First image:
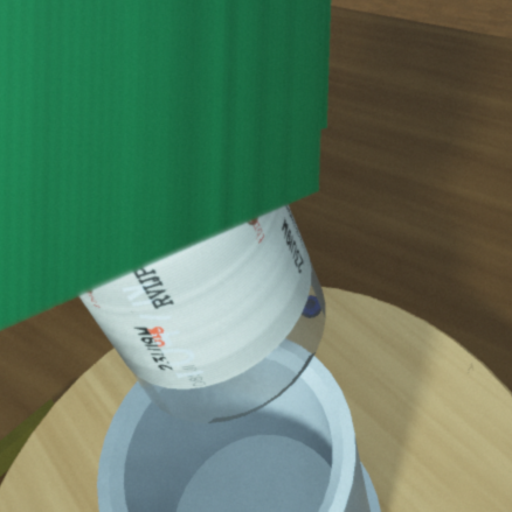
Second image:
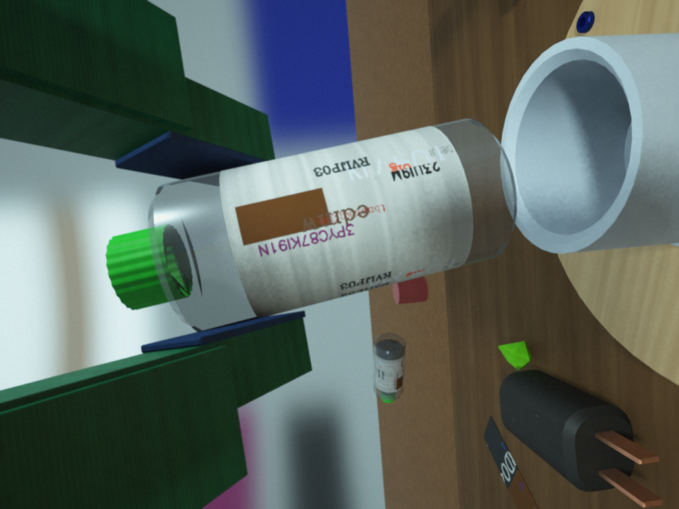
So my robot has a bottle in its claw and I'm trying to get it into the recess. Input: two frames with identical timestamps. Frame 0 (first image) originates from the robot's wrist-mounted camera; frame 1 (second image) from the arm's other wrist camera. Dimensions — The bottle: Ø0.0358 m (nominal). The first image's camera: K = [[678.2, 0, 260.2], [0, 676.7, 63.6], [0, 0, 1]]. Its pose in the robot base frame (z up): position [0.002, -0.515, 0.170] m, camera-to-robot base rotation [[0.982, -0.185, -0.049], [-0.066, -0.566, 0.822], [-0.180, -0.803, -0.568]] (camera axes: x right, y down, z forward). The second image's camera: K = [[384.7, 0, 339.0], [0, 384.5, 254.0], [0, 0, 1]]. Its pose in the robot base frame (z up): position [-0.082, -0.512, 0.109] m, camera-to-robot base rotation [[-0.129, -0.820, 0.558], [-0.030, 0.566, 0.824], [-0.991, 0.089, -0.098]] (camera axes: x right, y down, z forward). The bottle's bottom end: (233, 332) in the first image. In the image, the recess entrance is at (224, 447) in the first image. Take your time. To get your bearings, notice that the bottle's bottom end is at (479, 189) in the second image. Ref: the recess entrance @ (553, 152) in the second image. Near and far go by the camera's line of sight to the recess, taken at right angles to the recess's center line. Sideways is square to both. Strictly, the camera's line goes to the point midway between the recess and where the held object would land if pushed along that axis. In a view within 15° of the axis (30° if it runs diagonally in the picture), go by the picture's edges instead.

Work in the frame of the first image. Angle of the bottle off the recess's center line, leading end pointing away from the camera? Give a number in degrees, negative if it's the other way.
-7
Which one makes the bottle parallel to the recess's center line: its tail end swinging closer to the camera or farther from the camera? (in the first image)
closer
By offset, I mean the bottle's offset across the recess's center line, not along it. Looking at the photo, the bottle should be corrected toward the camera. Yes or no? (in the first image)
Yes
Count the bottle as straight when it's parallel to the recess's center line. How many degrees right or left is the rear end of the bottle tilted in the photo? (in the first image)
6° left.
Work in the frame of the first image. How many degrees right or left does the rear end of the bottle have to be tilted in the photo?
6° right.
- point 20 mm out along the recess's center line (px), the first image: (197, 385)
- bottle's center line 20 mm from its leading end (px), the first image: (193, 258)
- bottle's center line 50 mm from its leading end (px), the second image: (288, 234)
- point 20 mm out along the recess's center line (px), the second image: (466, 158)
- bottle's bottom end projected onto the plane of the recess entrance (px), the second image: (518, 186)
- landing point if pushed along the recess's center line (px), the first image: (244, 364)
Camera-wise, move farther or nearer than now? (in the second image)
Nearer
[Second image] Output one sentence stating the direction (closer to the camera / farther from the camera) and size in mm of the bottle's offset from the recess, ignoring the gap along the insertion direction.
The bottle is 13.4 mm farther from the camera.
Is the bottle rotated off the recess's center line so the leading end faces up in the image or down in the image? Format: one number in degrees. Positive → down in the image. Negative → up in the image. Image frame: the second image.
-8
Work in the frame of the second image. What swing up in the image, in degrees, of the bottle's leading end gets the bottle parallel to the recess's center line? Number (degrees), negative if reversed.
-8
